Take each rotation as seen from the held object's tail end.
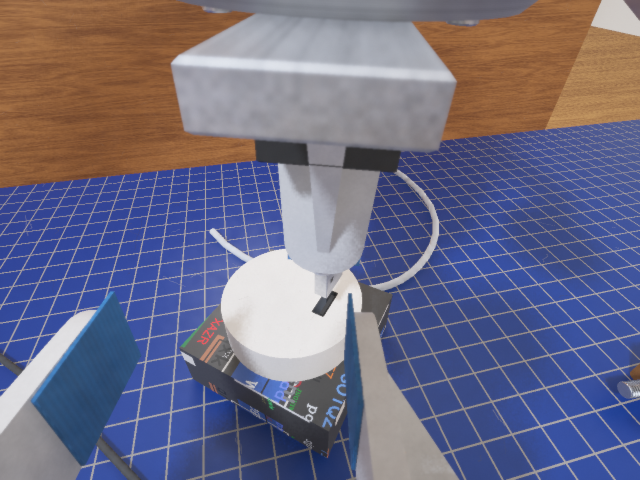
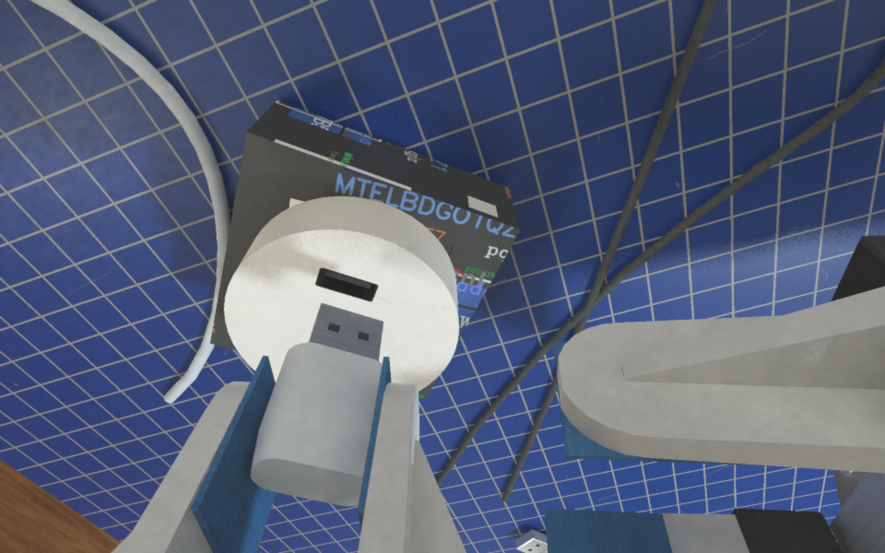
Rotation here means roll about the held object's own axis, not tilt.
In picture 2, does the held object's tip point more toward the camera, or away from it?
away
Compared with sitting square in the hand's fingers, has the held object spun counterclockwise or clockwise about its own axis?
clockwise
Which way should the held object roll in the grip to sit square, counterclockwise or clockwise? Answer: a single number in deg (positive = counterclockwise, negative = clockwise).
22.6
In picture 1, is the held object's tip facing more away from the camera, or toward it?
away
